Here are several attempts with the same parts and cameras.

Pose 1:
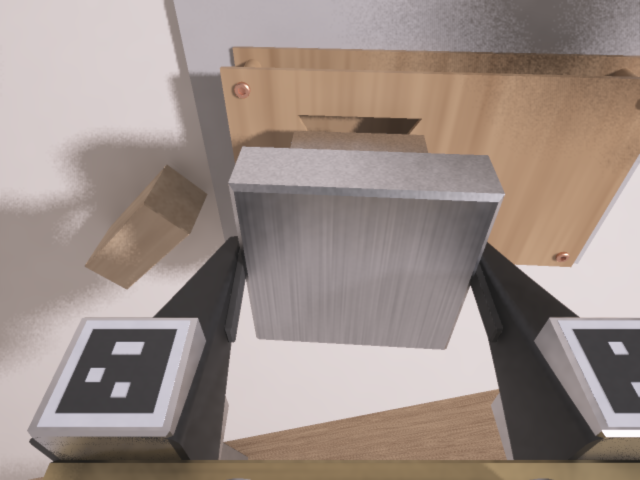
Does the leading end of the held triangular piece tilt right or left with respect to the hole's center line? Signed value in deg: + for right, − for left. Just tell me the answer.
0
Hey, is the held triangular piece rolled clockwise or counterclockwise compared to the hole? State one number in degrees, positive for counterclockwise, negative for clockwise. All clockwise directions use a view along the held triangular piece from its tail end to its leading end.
0
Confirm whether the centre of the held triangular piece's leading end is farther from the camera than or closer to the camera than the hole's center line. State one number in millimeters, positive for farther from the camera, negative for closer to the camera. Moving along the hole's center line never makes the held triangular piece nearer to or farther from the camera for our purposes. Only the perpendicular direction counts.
0.1
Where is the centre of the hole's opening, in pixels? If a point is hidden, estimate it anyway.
(356, 148)
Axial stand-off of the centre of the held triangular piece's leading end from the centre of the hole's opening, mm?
8.5 mm

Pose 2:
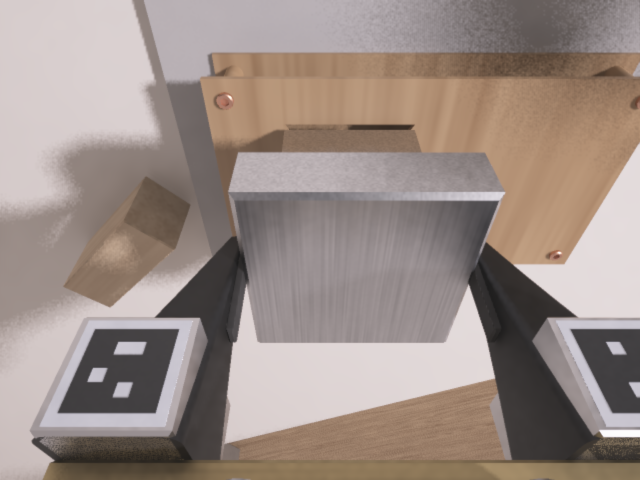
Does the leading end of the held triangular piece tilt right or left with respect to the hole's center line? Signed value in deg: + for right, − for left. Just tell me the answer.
0
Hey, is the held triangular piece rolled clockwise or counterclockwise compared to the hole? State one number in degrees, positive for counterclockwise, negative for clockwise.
0
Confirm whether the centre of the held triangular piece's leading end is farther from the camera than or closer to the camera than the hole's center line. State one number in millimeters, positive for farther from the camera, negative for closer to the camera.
0.0
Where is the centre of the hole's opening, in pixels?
(347, 157)
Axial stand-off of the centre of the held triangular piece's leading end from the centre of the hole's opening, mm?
2.3 mm

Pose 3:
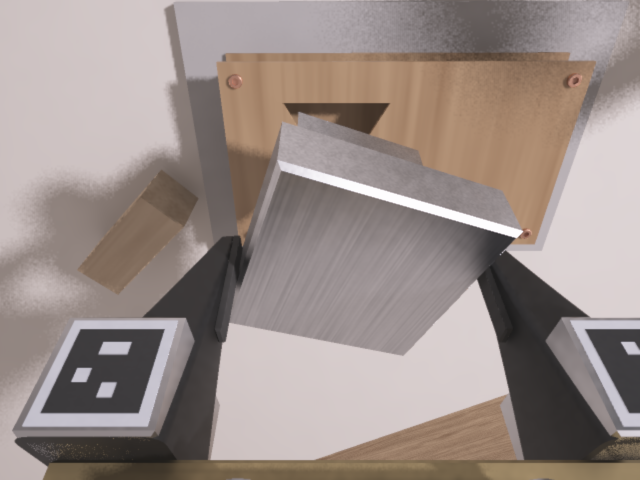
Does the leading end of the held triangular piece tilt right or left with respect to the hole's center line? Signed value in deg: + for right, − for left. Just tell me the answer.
2
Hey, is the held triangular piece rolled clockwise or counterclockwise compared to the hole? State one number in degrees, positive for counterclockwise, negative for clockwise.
-19
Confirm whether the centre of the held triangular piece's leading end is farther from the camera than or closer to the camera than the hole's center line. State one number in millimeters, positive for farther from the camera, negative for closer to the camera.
-1.1
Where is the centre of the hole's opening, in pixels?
(335, 133)
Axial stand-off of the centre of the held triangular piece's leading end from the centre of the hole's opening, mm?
28.1 mm
